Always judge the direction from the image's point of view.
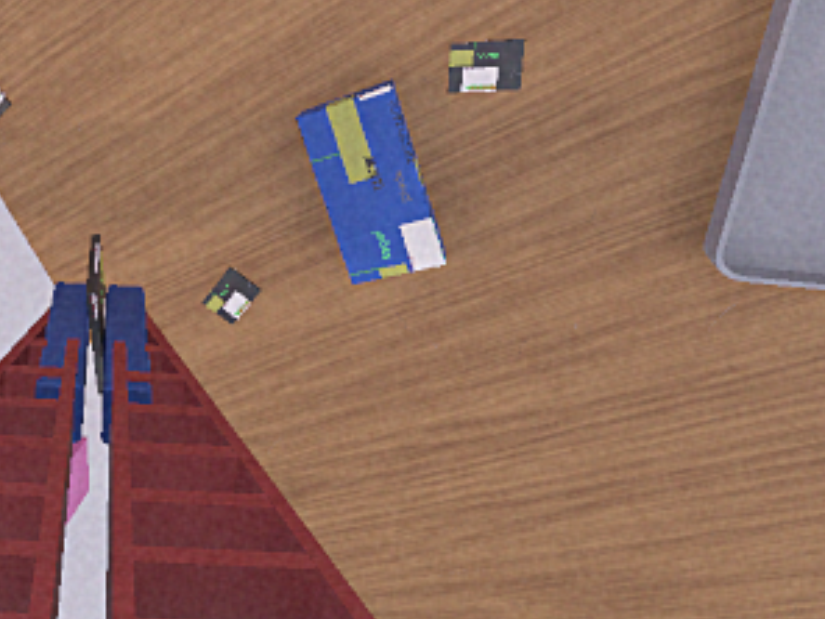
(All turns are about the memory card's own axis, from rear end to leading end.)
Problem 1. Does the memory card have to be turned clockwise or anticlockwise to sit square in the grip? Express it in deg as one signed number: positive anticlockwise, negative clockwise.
-8
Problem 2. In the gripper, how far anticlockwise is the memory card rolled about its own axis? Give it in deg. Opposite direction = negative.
8
